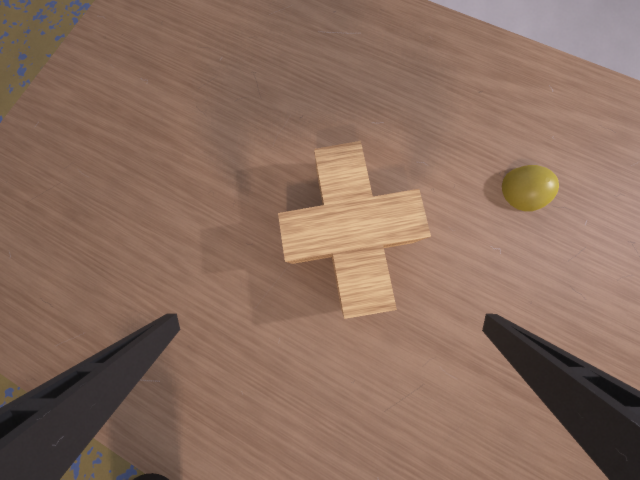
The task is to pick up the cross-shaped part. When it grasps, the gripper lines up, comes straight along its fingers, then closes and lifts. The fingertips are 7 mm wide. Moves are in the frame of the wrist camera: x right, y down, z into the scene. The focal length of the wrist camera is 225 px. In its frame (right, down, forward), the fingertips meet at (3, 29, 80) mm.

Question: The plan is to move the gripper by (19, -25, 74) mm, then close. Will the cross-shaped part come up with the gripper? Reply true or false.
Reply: true

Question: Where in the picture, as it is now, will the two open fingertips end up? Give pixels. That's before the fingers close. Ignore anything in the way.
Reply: (273, 246) and (432, 245)

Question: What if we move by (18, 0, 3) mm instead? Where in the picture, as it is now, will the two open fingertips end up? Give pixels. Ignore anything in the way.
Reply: (230, 318) and (527, 319)

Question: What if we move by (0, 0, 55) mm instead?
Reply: (235, 288) and (416, 288)

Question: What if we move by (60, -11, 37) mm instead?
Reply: (336, 274) and (548, 273)

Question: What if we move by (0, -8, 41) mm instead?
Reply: (225, 279) and (427, 278)

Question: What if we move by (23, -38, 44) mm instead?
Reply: (269, 224) and (467, 222)

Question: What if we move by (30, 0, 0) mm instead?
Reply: (262, 321) and (571, 322)

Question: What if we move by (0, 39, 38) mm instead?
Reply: (223, 368) and (430, 370)
